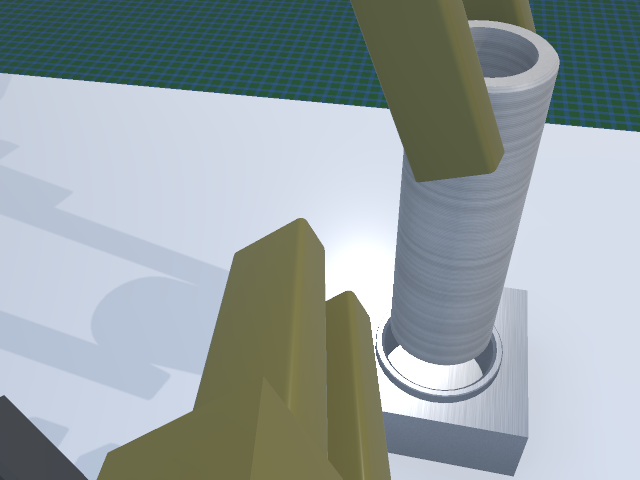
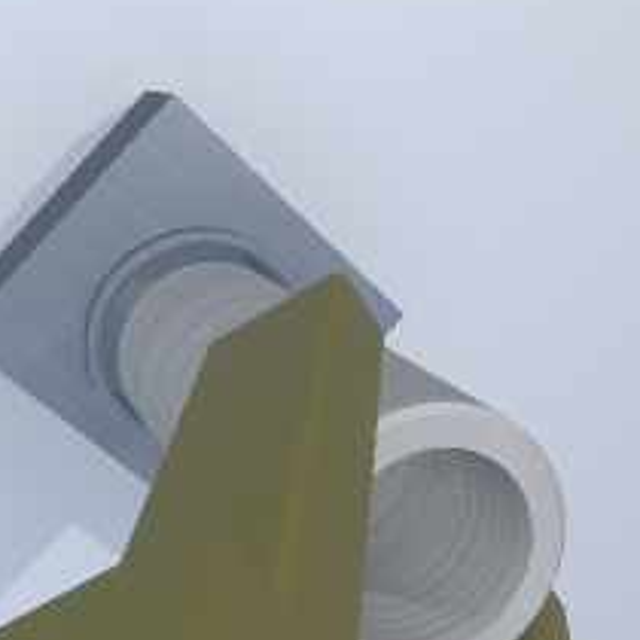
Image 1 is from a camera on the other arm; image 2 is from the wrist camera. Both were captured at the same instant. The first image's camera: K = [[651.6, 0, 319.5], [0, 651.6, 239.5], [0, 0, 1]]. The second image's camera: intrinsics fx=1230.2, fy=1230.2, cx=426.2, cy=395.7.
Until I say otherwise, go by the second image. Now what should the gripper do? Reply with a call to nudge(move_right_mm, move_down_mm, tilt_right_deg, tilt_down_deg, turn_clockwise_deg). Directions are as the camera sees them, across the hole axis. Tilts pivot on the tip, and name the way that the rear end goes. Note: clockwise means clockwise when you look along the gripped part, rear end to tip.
nudge(1.0, 0.5, 0, 0, 0)
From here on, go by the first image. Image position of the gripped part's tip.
(440, 323)
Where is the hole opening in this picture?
(438, 342)
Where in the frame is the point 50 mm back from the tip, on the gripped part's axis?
(455, 232)
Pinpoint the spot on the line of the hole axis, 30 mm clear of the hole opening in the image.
(446, 293)
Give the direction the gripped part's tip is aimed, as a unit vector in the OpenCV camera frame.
[0.03, 0.72, 0.69]
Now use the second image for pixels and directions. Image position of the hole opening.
(205, 346)
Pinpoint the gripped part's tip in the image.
(212, 354)
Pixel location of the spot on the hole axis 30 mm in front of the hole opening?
(241, 378)
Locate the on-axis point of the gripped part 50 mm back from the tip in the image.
(280, 416)
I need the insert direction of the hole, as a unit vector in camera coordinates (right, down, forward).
[-0.39, -0.25, 0.88]
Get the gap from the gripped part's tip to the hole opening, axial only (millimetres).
10.3 mm
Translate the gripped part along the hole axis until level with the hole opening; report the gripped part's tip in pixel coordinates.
(201, 344)
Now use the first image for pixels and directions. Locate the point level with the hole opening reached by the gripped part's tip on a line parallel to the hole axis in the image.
(437, 339)
